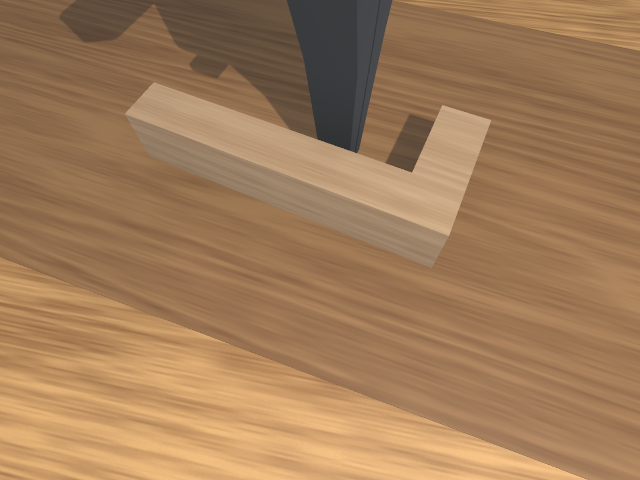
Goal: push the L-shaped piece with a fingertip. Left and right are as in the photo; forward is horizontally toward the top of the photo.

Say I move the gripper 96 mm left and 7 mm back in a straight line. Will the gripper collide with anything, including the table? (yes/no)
yes
